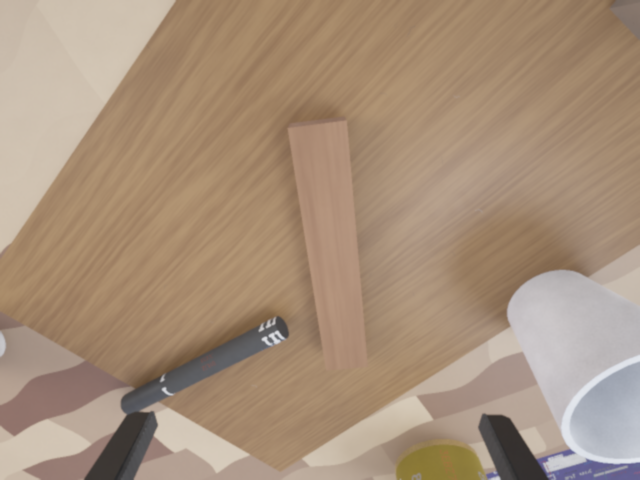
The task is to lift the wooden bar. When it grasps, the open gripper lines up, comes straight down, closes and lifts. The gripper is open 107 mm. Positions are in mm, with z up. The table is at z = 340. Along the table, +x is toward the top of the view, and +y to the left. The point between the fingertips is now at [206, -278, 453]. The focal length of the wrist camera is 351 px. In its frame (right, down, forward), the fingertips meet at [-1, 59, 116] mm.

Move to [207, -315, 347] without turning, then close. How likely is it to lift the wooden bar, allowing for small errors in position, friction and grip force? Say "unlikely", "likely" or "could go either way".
likely

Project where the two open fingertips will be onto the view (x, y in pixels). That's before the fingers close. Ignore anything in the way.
[290, 258] and [468, 260]

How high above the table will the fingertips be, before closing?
7 mm

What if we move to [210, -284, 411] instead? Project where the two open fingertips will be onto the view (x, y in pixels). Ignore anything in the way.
[207, 323] and [454, 325]

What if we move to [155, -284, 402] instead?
[228, 395] and [431, 396]

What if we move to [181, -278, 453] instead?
[170, 464] and [465, 466]

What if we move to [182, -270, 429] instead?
[171, 405] and [424, 407]
